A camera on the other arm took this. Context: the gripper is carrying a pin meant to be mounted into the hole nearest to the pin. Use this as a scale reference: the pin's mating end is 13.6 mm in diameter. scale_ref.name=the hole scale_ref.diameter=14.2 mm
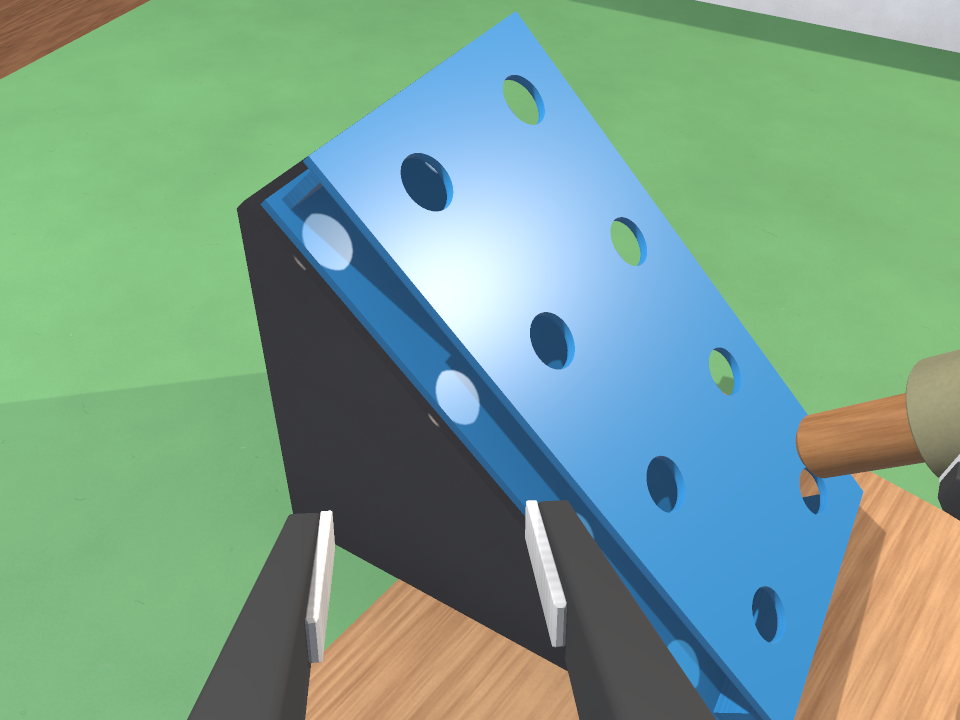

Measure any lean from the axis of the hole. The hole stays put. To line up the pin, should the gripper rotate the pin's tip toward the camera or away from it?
Rotate the tip 4° toward the camera.
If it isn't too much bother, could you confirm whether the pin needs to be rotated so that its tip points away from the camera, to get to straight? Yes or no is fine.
No
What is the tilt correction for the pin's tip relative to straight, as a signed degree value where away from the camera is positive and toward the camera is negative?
-4°
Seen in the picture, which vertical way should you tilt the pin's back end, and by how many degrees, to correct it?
Up, 2°
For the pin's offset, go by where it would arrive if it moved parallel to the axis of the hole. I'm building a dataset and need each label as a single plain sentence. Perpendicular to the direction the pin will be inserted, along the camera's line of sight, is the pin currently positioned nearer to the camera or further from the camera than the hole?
It is positioned further from the camera.
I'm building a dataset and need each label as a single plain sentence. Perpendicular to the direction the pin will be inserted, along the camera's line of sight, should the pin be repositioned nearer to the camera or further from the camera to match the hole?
It should be repositioned nearer to the camera.
